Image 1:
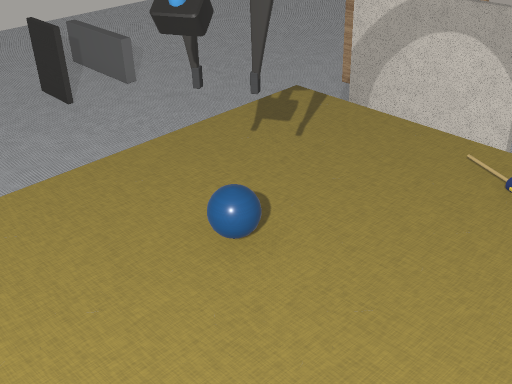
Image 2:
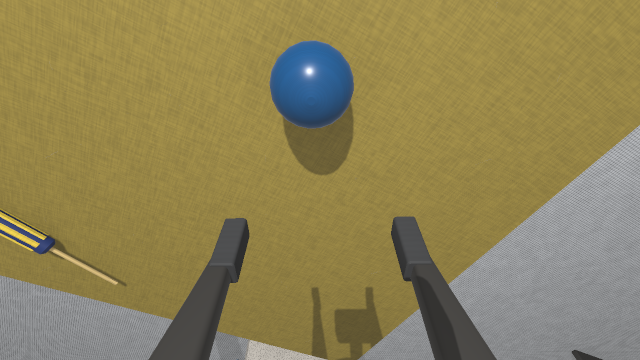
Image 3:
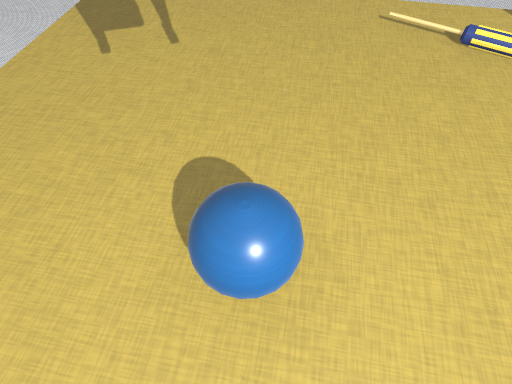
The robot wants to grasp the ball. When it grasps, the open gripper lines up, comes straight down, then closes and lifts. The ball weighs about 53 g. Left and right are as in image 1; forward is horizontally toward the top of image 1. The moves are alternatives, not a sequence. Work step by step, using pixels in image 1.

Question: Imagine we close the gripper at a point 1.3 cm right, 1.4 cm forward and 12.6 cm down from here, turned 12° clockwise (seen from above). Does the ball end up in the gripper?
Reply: Open fingertips: [226, 193] and [266, 204]
Their height above the table: 2.7 cm
Way in: clear.
The fingers overlap it by 1.5 cm from their tips.
They only catch its edge, so the first finger pushes it aside.
Answer: No

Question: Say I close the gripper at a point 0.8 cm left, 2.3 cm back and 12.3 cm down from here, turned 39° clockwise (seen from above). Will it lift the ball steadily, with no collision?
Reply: Open fingertips: [211, 205] and [235, 227]
Their height above the table: 3.1 cm
Way in: a finger hits the ball at [213, 193].
Answer: No.
